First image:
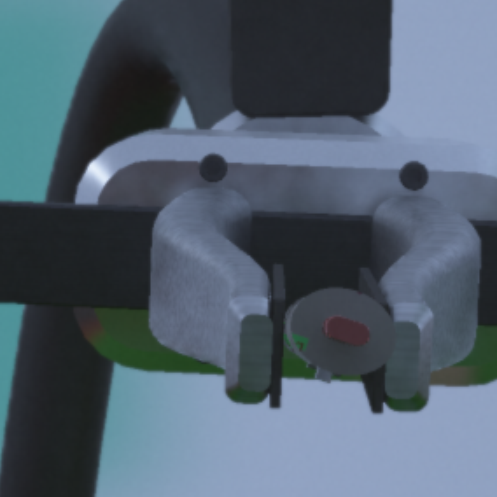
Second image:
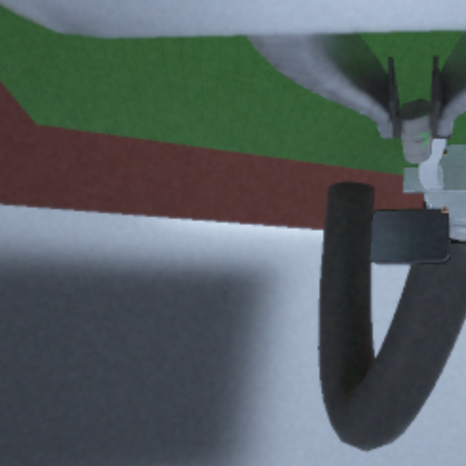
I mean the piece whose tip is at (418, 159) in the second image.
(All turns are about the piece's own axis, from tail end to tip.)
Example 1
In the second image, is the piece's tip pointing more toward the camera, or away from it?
Away
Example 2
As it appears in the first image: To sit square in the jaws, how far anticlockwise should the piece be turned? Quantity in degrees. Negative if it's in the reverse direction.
+16
